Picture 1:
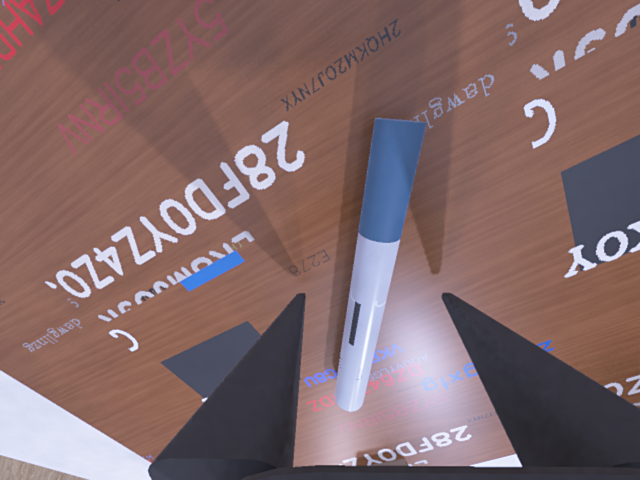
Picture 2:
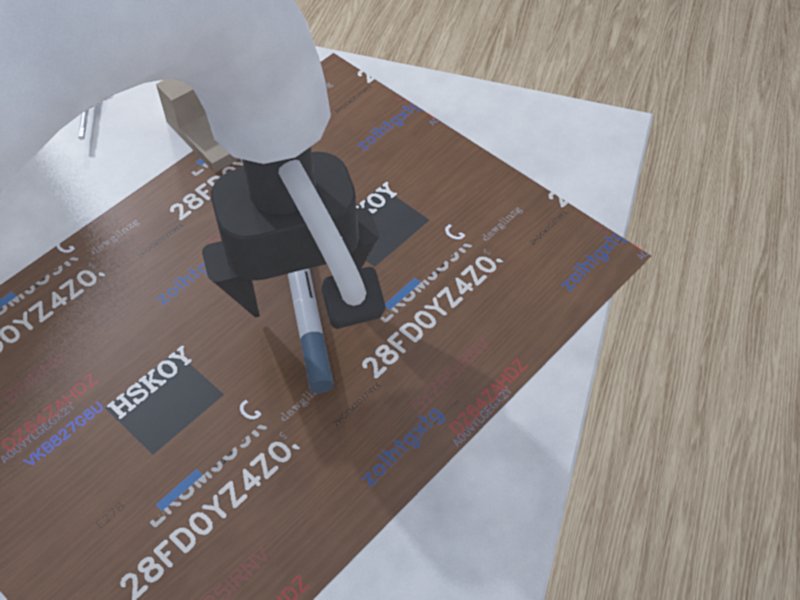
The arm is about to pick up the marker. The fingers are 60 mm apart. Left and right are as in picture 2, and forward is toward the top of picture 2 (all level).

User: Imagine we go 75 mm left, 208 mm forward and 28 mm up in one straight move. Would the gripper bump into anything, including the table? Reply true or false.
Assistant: true
